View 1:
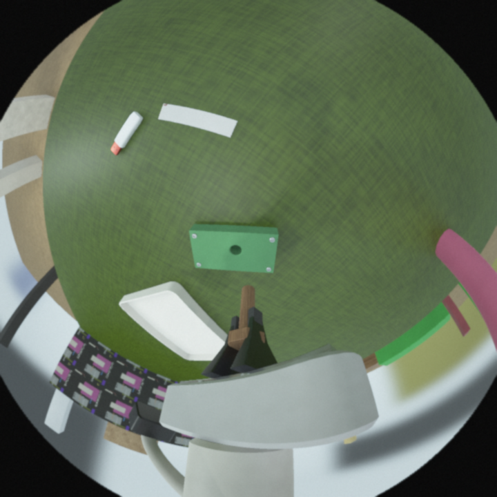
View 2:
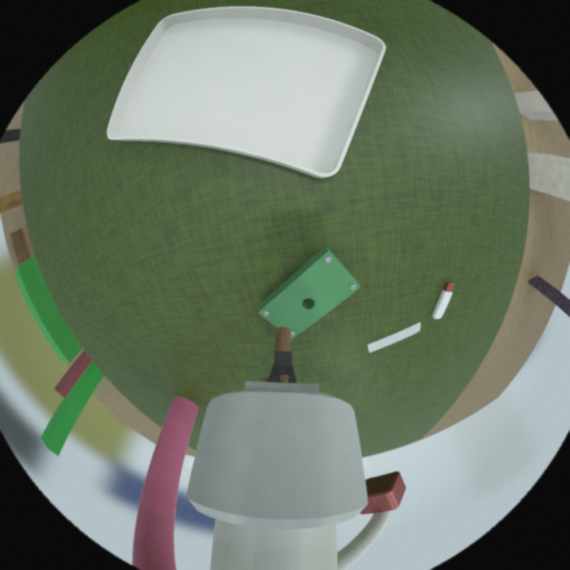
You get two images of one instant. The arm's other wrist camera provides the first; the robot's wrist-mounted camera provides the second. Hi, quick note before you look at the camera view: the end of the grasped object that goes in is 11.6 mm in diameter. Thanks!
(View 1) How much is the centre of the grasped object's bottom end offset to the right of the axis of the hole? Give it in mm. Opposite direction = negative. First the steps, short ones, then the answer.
Tip at (248, 289), hole at (235, 250)
Gap along the axis ≈ 38.8 mm
Pushed straight in, it lands at (250, 263)
Its miss has a component of 16.7 px to the right
Scale that way ≈ 0.97 px/mm
Offset = 16.7 / 0.97 = 17.2 mm
So: 17.2
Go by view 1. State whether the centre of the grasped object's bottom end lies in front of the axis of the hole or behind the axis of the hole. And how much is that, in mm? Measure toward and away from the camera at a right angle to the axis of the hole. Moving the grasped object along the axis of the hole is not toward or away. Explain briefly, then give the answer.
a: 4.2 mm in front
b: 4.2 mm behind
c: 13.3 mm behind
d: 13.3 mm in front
View 1: tip at (248, 289), hole at (235, 250)
View 2: tip at (283, 331), hole at (308, 304)
Let g be the gap along the axis, d the offset away from view 1's camera, and s the offset to the right in view 1
s ≈ 17.3 mm
In view 1 it looks 31.5 mm out along the axis: 0.56 g + 0.83 d - 0.07 s = 31.5
In view 2 it looks 18.6 mm out along the axis: 0.55 g - 0.73 d + 0.41 s = 18.6
Solving: g = 38.6 mm, d = 13.3 mm
So: c
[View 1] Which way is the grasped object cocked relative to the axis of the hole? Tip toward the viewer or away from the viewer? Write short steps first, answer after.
If it were straight, the grasped object would be seen about 46° from end-on
It's seen about 44° from end-on
Its tail end leans 46 - 44 = 2° toward the viewer, so its tip points away from the viewer
So: Away
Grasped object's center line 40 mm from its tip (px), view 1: (246, 327)
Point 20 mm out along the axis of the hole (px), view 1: (233, 262)
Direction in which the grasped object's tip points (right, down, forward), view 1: [0.03, -0.51, 0.86]
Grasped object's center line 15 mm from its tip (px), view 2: (282, 346)
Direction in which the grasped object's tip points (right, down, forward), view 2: [0.03, -0.51, 0.86]
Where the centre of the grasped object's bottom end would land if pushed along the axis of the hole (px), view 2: (284, 304)
